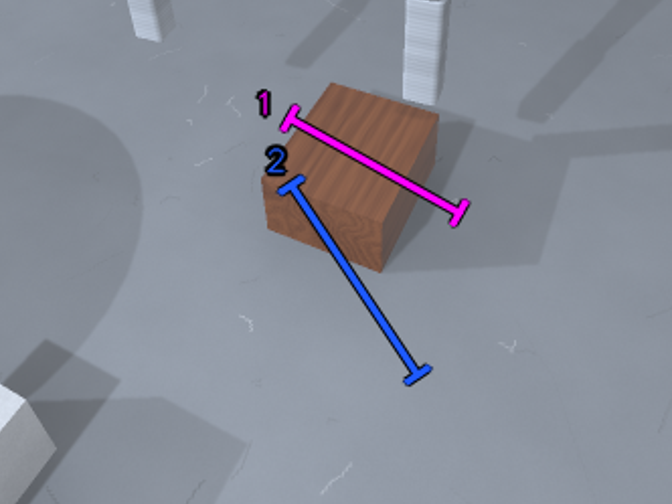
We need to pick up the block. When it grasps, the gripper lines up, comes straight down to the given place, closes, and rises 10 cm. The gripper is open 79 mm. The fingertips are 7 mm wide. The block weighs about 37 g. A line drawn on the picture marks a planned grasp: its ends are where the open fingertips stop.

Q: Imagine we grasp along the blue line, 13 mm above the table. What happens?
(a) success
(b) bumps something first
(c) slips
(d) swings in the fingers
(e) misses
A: b
